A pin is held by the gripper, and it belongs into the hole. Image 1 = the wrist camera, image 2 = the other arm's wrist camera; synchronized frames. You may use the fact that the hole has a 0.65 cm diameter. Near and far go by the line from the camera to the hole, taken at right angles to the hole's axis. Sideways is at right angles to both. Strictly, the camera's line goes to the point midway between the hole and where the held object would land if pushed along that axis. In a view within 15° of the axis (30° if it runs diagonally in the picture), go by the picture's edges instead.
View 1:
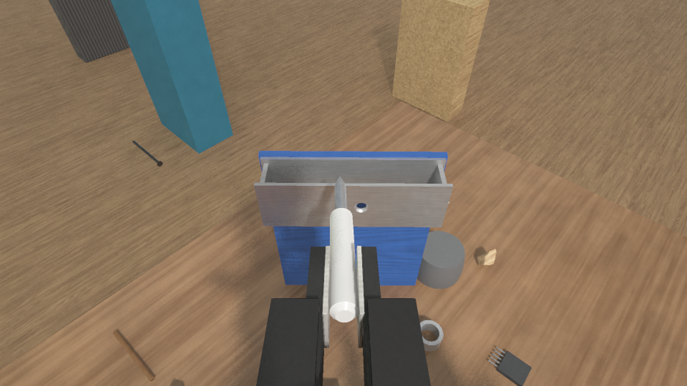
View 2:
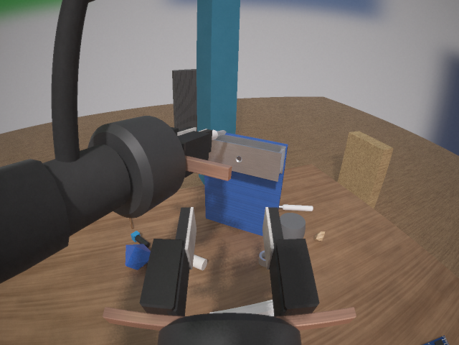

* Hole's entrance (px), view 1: (361, 207)
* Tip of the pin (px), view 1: (339, 177)
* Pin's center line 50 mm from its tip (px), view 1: (341, 236)
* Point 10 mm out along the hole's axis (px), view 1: (361, 219)
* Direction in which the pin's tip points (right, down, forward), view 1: [-0.02, -0.55, 0.83]
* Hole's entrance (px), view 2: (238, 159)
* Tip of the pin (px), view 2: (226, 131)
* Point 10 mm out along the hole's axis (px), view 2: (235, 162)
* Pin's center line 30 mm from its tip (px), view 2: (215, 134)
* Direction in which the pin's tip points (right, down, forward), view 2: [0.37, -0.23, 0.90]
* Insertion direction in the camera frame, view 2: [0.42, -0.42, 0.81]
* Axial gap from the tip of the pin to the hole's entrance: 12.0 mm
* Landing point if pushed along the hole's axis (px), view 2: (230, 129)
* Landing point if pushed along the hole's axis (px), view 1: (340, 162)
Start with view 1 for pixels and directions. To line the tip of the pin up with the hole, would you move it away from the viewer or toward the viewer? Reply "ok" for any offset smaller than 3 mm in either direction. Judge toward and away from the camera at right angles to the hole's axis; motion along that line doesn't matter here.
Away
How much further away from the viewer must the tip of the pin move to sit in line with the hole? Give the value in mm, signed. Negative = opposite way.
+38.7
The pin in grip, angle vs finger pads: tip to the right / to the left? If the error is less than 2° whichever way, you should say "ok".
ok
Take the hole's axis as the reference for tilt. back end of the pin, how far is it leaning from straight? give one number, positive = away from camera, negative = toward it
-13°
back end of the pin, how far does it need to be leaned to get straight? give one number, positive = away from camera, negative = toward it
+13°
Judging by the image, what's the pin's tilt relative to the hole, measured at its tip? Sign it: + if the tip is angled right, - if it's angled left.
-2°
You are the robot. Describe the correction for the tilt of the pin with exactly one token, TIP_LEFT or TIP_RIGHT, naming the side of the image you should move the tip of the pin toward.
TIP_RIGHT
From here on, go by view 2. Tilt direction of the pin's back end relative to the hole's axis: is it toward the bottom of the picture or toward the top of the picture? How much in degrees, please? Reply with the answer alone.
Up, 7°
